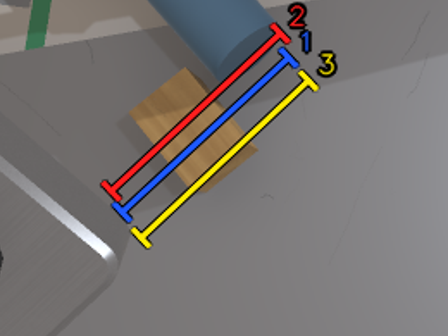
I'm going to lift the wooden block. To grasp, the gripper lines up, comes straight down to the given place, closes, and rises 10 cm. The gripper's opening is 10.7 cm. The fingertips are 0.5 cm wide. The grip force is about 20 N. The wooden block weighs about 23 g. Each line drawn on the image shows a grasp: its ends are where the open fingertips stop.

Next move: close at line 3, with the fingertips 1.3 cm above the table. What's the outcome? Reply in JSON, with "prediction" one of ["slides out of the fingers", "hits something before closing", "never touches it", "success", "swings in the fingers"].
{"prediction": "success"}
